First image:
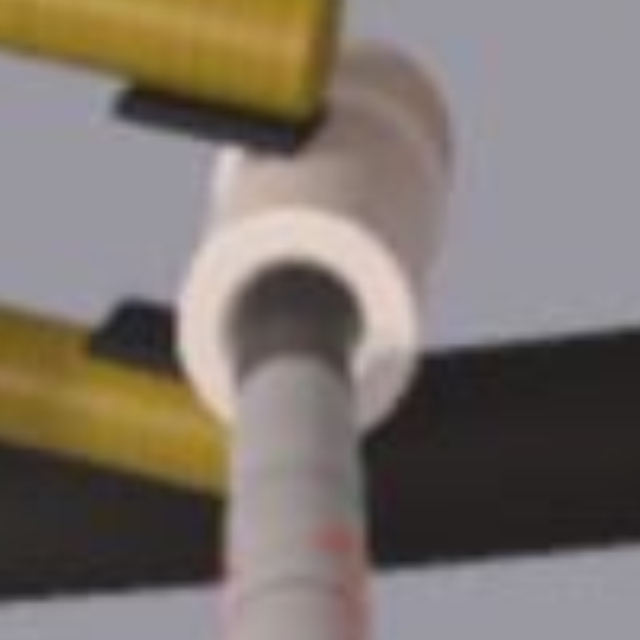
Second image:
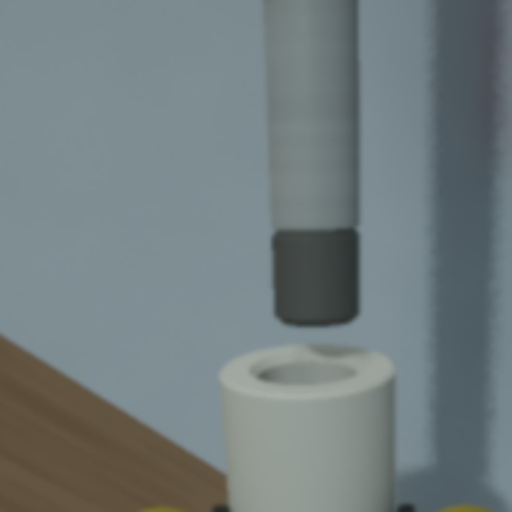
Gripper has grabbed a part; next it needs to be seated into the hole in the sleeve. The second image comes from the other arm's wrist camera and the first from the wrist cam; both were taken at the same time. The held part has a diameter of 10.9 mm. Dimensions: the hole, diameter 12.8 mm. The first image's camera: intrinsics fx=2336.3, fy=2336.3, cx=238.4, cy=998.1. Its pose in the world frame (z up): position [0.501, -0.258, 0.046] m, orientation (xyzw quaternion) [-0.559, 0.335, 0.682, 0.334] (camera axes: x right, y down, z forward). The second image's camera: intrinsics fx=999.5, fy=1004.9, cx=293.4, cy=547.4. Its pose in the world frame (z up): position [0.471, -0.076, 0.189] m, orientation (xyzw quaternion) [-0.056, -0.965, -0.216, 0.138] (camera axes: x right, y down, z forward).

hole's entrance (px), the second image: x=307, y=367

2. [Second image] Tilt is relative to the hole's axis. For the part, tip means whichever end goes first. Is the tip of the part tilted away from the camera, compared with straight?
No
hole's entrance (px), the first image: x=297, y=333
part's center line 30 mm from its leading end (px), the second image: x=312, y=56
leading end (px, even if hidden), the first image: x=293, y=370
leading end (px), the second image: x=317, y=321
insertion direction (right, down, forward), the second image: [0.04, 0.89, 0.45]
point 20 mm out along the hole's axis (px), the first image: x=279, y=407
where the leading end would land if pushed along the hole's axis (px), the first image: x=298, y=350
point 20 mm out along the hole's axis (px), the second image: x=300, y=203
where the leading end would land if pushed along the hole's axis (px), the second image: x=318, y=366
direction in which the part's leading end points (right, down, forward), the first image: [0.01, -0.58, 0.82]
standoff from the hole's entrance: 0.58 cm

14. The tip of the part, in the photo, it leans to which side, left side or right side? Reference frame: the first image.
left

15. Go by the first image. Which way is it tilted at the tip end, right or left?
left
